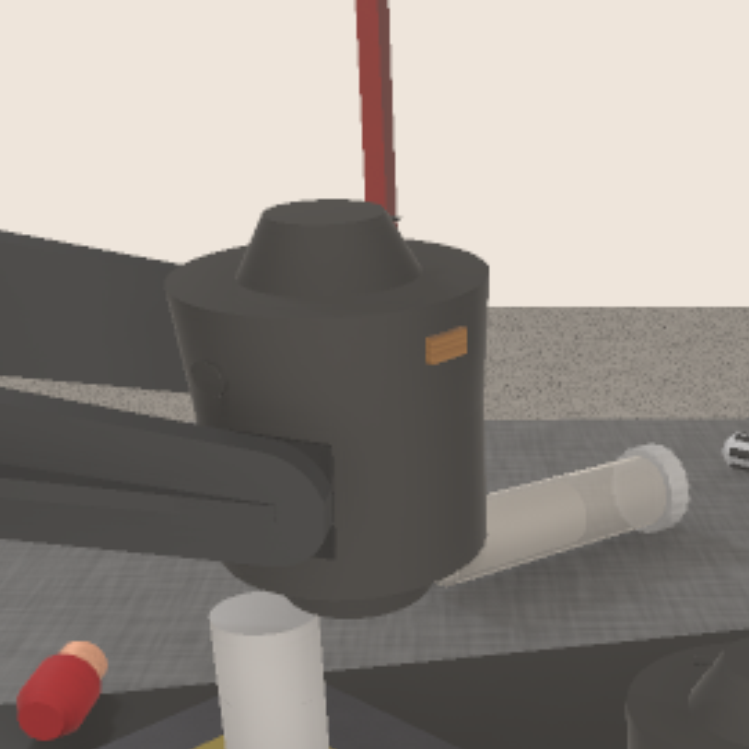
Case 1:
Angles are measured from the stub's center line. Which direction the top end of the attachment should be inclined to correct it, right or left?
It should be inclined to the right.
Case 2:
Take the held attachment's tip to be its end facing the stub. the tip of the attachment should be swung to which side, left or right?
left
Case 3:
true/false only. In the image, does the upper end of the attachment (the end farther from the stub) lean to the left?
true
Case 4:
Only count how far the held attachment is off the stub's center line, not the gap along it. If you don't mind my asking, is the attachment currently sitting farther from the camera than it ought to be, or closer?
closer
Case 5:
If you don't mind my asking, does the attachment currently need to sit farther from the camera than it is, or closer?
farther
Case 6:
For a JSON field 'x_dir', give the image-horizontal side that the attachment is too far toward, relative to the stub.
right
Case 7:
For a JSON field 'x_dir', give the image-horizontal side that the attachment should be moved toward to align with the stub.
left
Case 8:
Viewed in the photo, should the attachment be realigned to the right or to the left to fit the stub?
Left
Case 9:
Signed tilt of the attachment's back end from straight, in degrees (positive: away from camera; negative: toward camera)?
-4.8°
